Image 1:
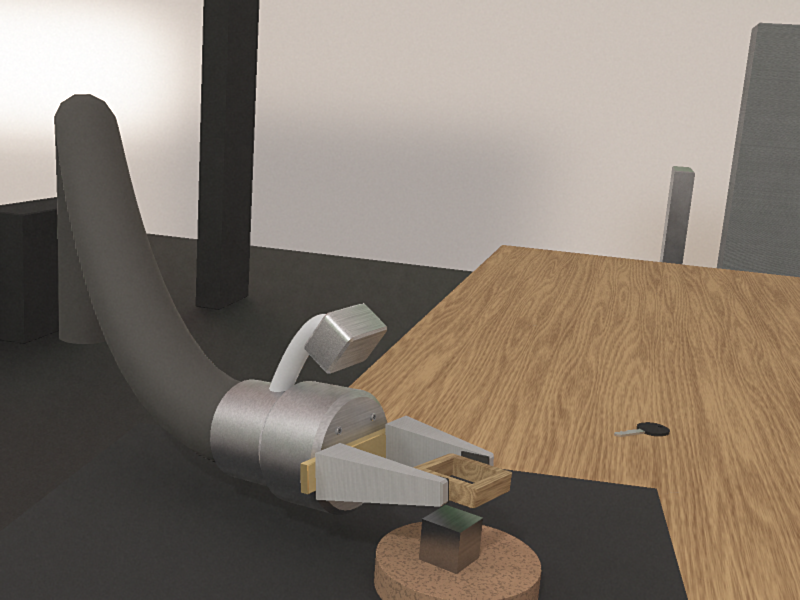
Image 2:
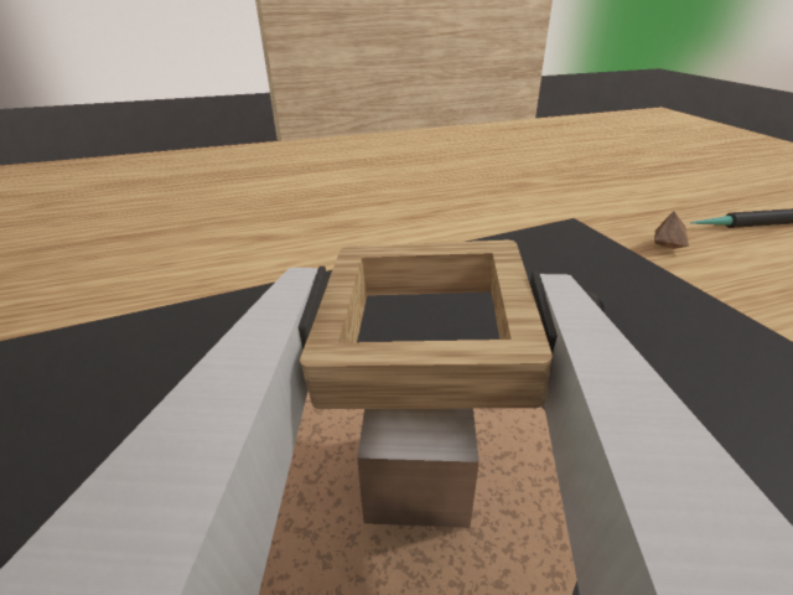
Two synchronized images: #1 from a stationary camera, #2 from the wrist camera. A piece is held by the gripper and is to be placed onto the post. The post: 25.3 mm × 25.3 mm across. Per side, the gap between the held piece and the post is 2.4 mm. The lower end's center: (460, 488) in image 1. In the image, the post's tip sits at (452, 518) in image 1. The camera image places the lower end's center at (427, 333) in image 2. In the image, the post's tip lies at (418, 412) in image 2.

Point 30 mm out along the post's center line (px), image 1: (457, 469)
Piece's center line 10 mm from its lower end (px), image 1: (462, 471)
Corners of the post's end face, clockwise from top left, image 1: (422, 518), (445, 504), (483, 517), (460, 532)
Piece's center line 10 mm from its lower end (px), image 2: (425, 295)
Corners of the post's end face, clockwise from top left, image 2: (369, 371), (469, 374), (479, 462), (357, 457)
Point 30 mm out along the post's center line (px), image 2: (420, 306)
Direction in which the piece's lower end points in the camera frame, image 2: [0.08, 0.84, 0.54]
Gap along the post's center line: 20 mm
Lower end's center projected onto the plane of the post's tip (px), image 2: (425, 398)
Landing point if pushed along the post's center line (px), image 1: (457, 521)
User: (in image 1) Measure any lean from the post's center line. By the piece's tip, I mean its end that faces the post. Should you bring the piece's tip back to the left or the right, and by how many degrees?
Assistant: The right, 2°
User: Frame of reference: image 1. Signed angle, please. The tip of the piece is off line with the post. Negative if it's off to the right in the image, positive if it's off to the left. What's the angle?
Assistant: 2°
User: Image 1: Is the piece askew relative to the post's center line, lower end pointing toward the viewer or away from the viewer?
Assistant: Toward
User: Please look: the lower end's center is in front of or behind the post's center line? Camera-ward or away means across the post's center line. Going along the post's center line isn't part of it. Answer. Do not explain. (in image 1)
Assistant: In front
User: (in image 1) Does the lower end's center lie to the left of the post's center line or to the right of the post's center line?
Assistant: Right
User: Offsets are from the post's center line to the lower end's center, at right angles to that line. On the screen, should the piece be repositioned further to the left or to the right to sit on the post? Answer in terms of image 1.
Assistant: It should be repositioned further to the left.
